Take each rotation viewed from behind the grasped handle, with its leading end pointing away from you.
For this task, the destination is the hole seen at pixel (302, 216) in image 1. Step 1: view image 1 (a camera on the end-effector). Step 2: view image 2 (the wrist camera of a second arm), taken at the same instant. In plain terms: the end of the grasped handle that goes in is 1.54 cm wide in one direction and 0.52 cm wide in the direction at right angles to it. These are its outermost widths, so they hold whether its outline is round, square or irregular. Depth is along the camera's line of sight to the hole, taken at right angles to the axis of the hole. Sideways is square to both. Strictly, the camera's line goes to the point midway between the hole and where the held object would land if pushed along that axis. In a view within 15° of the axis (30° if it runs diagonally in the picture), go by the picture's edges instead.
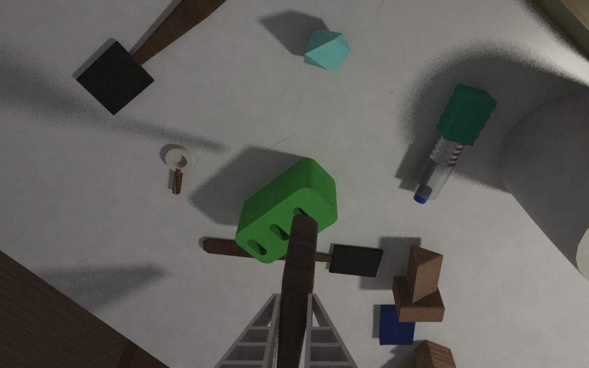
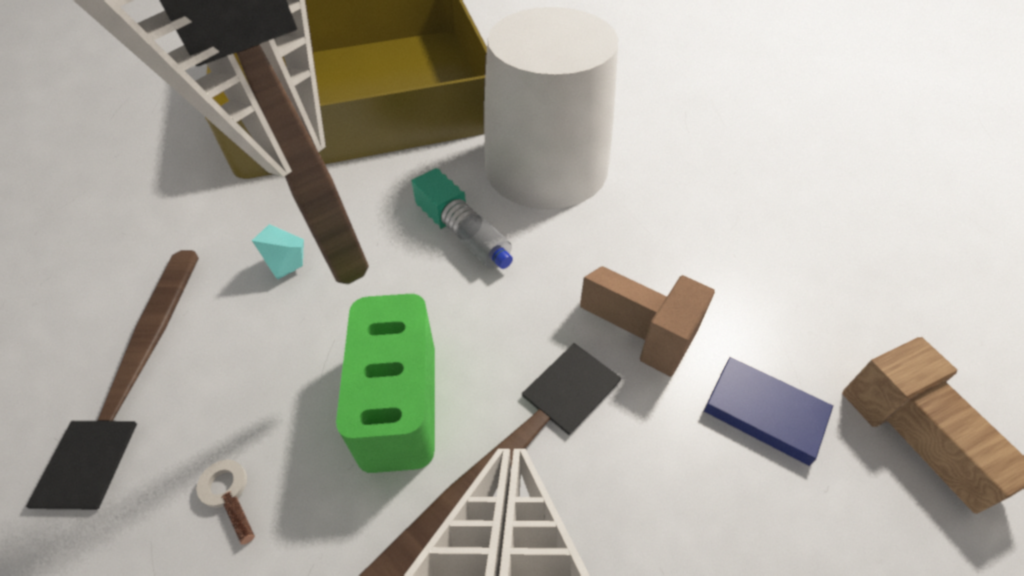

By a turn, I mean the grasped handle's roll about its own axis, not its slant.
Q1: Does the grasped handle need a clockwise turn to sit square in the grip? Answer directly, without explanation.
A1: no

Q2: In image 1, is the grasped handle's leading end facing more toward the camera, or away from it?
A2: away

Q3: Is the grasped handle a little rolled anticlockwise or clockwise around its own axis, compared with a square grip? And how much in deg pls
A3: clockwise, 22 deg
